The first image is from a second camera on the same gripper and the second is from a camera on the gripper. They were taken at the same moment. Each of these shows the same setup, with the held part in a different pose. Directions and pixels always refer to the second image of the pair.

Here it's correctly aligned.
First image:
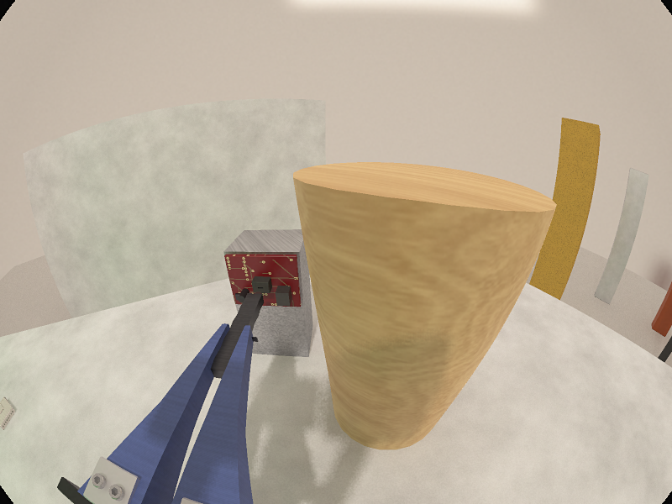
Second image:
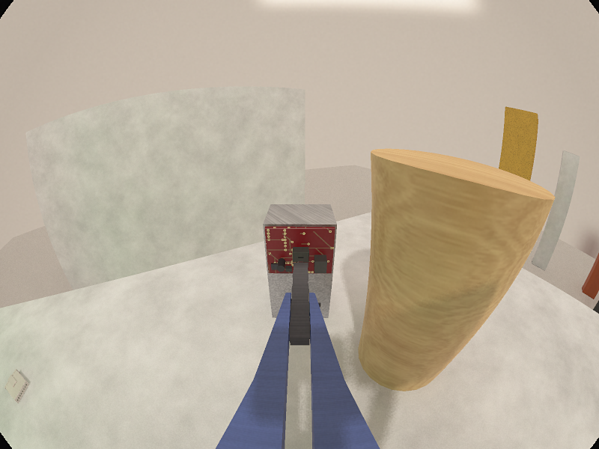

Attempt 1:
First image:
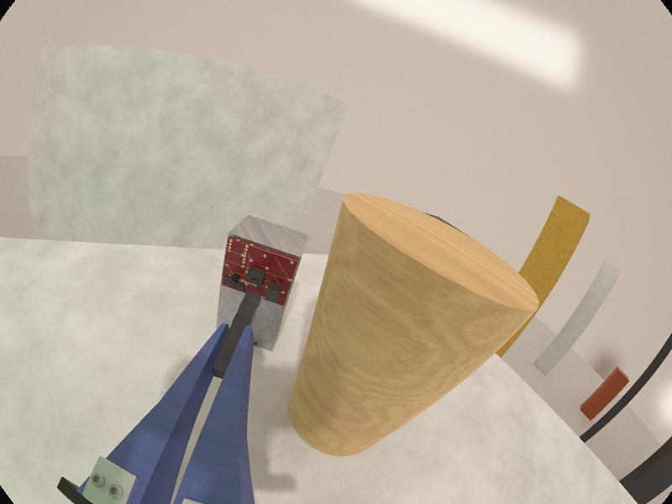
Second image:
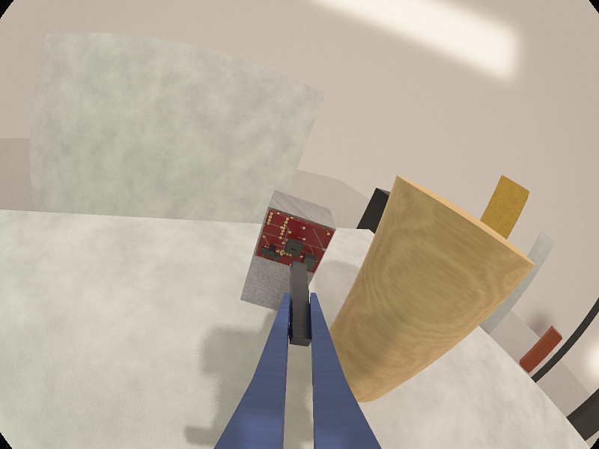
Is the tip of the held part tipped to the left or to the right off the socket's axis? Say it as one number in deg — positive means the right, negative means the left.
-2
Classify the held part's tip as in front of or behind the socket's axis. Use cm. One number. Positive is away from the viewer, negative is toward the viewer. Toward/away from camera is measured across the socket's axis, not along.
0.30
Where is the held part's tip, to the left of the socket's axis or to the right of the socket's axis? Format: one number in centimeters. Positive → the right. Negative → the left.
0.32
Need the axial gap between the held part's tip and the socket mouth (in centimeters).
0.92

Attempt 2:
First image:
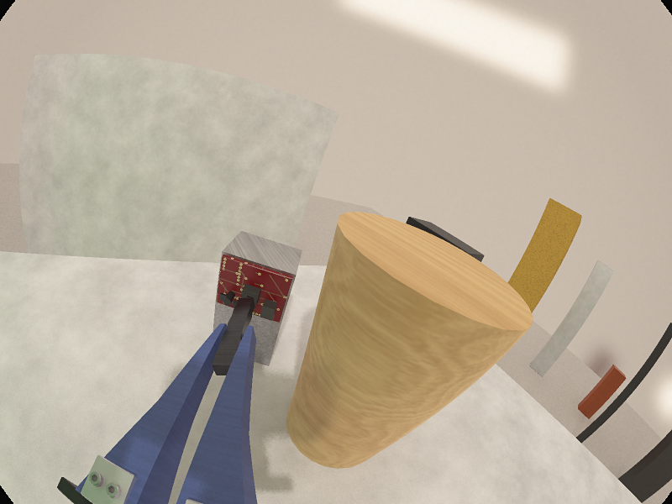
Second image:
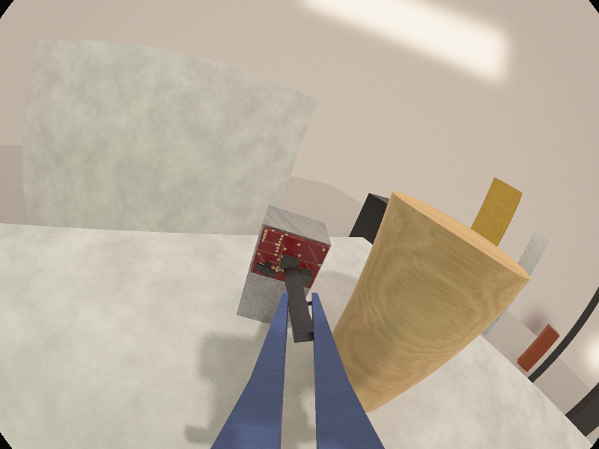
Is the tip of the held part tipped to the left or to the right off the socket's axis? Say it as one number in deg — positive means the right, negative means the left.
-6
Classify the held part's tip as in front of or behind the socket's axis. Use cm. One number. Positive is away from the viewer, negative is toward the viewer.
-0.20
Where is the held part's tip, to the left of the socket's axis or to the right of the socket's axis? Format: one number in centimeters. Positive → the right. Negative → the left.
0.07
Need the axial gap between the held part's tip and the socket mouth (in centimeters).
0.36

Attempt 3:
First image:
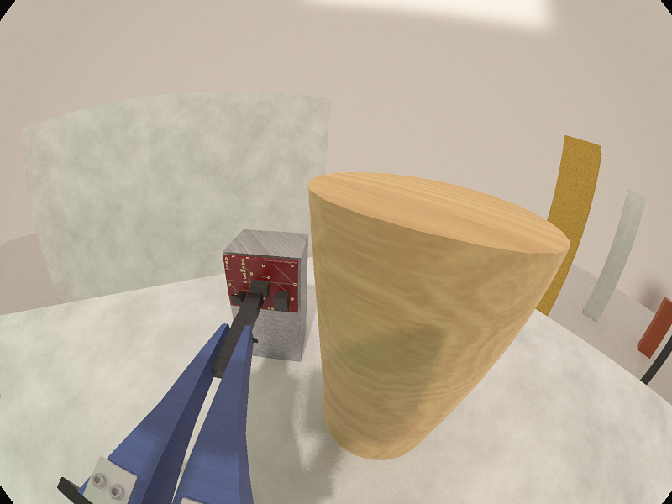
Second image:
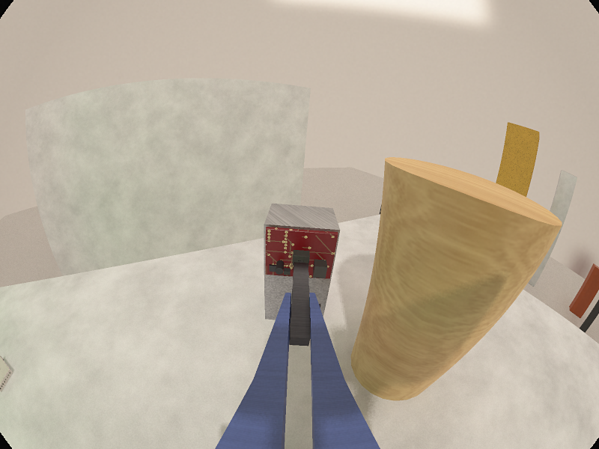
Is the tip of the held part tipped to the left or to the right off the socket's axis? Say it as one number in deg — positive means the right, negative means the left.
0
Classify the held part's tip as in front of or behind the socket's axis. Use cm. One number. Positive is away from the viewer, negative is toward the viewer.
-0.01
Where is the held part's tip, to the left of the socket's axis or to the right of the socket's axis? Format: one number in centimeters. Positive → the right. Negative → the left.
0.00
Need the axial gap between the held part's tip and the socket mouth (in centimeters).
0.02

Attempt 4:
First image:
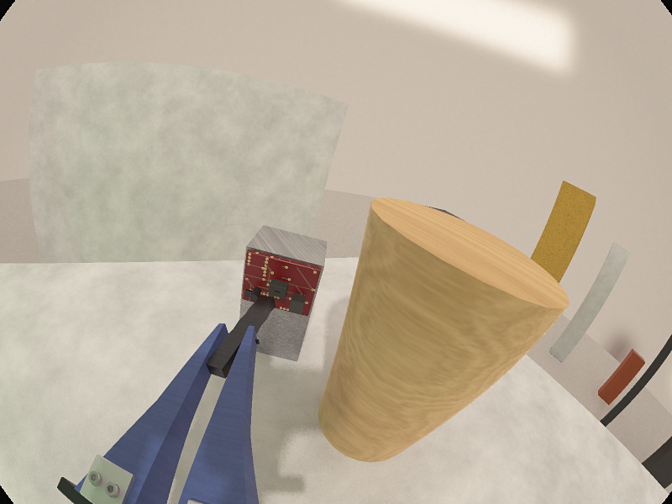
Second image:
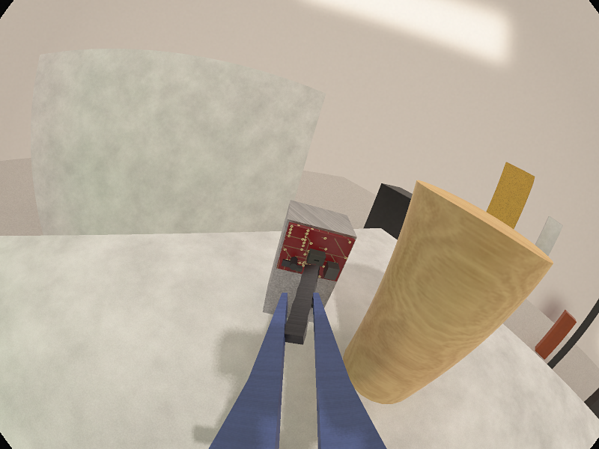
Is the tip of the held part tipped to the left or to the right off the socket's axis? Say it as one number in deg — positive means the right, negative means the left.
10
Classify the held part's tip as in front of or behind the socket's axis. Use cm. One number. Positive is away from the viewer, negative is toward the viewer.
-0.09
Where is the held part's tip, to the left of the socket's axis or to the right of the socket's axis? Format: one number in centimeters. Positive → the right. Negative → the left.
-0.21
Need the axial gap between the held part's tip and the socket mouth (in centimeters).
0.51

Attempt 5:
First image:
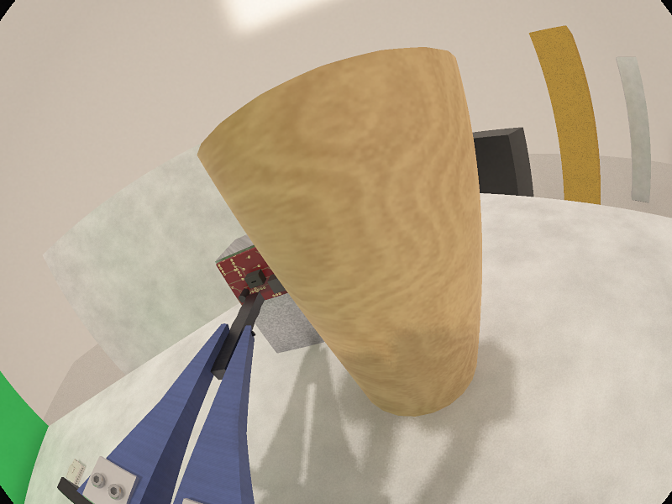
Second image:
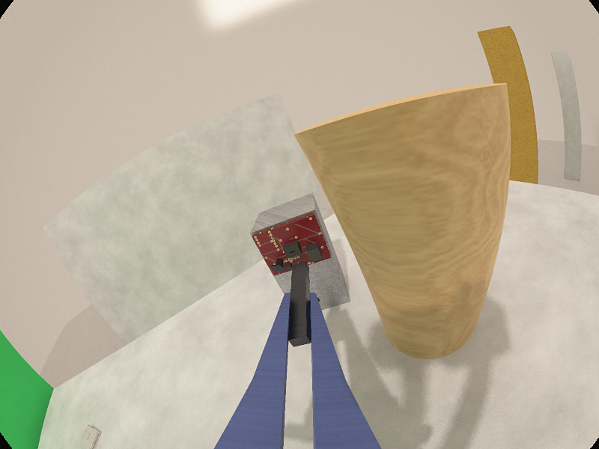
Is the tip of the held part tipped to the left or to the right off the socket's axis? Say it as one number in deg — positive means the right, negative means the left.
0
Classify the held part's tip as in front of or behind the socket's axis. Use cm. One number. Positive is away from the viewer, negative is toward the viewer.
0.07
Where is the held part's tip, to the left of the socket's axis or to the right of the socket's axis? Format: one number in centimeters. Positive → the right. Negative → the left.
0.58
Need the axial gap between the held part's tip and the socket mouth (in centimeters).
1.00
